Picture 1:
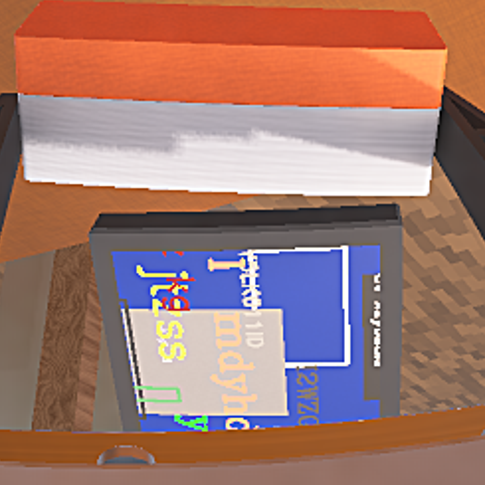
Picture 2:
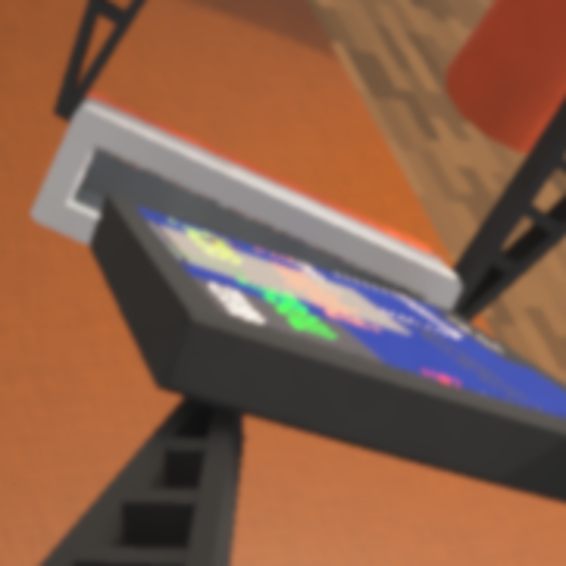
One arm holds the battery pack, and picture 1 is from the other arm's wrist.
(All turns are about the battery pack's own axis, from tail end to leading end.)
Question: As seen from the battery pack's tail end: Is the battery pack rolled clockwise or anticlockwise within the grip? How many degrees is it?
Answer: Clockwise, 21°
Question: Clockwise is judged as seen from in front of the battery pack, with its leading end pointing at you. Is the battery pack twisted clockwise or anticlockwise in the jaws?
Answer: Anticlockwise
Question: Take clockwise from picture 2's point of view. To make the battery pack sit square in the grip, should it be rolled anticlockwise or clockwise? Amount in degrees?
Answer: Anticlockwise, 21°
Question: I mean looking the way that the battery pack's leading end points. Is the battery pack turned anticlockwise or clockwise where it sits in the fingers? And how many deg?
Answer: Clockwise, 21°
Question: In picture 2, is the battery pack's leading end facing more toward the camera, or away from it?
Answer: Away
